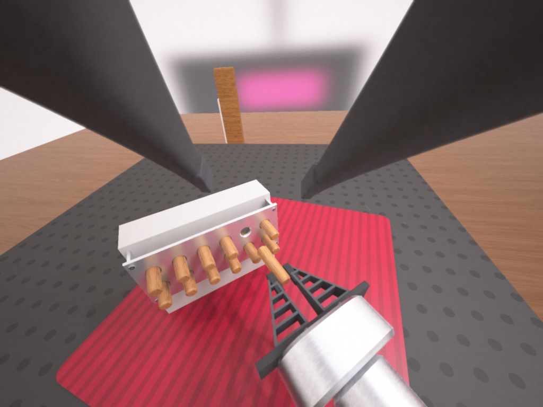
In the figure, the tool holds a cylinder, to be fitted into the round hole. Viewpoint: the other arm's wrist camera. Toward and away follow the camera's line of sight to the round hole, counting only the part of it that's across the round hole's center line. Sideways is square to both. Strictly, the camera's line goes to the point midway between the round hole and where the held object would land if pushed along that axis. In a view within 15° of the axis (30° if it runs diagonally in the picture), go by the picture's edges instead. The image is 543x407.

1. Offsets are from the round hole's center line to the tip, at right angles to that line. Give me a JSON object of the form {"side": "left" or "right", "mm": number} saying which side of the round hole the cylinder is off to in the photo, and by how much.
{"side": "right", "mm": 3.8}
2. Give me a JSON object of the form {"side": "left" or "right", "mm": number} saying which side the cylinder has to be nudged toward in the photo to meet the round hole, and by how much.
{"side": "left", "mm": 3.8}
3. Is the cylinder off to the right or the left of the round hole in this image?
The right
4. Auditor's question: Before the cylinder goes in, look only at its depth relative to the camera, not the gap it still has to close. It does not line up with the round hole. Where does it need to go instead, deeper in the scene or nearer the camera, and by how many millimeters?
Nearer the camera, 7.4 mm
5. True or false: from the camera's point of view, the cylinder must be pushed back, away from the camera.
False
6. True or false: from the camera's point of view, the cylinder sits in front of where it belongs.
False
